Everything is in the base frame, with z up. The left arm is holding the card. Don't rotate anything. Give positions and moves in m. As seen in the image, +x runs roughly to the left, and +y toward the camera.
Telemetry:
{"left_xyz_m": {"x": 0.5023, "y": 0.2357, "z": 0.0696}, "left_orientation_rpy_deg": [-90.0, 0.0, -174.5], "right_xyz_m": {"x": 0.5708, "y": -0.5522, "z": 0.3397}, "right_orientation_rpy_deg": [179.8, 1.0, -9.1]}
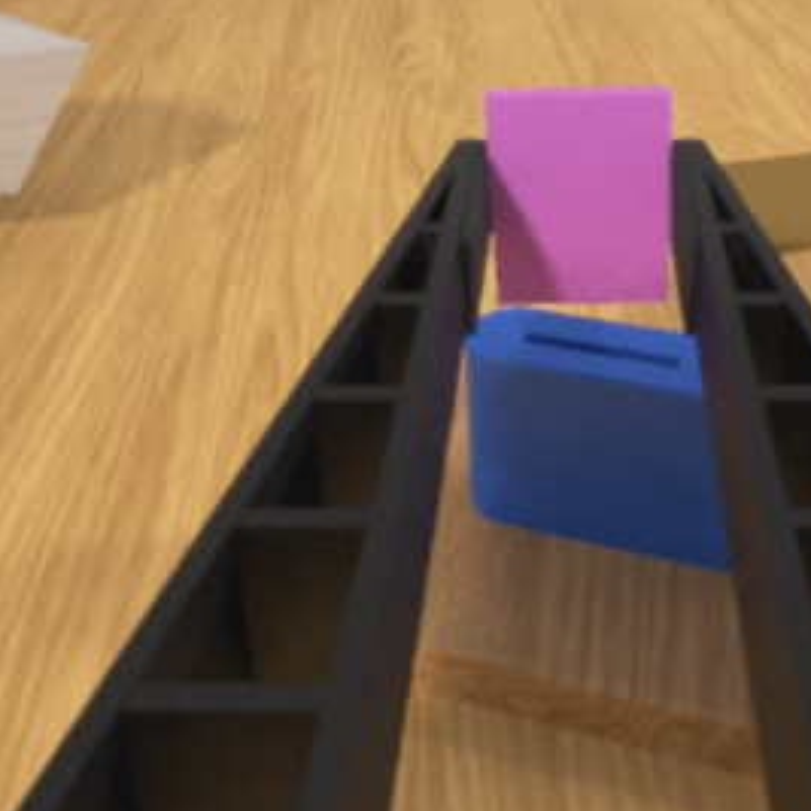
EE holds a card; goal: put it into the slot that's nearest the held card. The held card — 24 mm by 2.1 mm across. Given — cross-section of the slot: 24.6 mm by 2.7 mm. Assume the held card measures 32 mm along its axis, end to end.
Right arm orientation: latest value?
[179.8, 1.0, -9.1]
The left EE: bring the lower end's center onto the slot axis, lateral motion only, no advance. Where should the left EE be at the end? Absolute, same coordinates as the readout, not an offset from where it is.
{"x": 0.5006, "y": 0.2270, "z": 0.0696}
